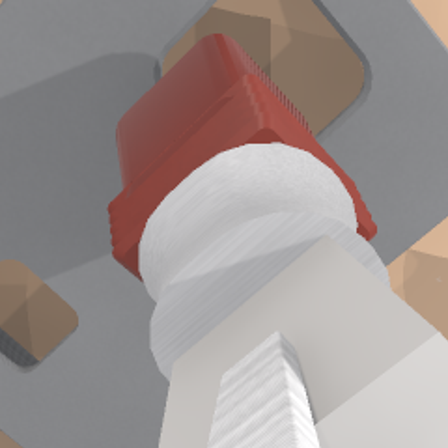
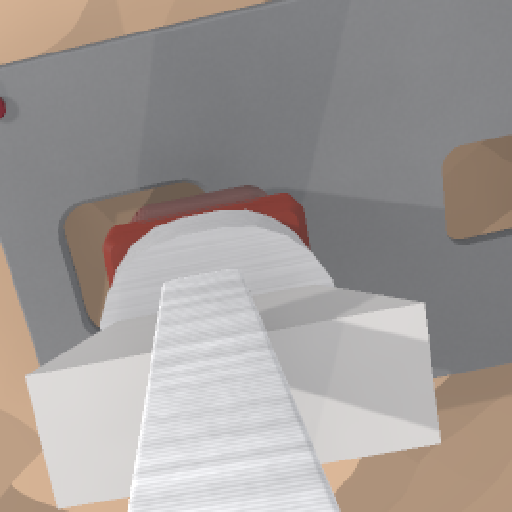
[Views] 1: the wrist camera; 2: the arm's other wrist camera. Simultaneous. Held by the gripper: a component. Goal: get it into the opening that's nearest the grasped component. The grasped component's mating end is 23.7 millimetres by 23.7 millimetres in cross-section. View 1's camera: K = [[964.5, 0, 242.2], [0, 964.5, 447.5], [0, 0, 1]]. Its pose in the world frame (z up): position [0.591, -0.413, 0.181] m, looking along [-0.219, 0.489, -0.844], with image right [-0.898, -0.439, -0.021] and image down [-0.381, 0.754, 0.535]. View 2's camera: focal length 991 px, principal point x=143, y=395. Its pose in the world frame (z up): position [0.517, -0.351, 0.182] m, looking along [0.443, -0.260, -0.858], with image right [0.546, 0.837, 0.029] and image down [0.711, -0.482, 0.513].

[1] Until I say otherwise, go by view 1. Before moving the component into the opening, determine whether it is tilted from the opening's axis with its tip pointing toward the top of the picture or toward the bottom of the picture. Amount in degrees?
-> 10 degrees up
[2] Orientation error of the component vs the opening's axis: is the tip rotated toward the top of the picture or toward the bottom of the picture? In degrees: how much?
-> 10 degrees up
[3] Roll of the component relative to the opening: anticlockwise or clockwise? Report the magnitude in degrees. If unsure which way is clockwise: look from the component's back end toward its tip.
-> 1 degree clockwise
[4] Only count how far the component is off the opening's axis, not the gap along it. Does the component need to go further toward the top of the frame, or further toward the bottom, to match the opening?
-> Further toward the top
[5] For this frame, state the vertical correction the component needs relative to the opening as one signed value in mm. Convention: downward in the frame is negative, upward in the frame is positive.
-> +6.8 mm
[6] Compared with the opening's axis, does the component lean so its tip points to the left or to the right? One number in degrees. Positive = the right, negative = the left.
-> -10
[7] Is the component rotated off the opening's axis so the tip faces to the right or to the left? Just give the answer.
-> left
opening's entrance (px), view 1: x=263, y=78
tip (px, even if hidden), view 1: x=212, y=130
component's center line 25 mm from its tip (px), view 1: x=236, y=207
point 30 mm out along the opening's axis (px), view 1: x=262, y=127
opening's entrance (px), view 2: x=147, y=264
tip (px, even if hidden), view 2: x=209, y=264
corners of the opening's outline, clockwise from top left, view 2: x=56, y=211, x=206, y=178, x=232, y=313, x=93, y=342
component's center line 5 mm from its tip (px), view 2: x=209, y=269
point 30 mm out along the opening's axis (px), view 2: x=154, y=345
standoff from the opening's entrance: 4.5 mm
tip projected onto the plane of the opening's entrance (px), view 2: x=206, y=253
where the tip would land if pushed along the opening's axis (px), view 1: x=213, y=123
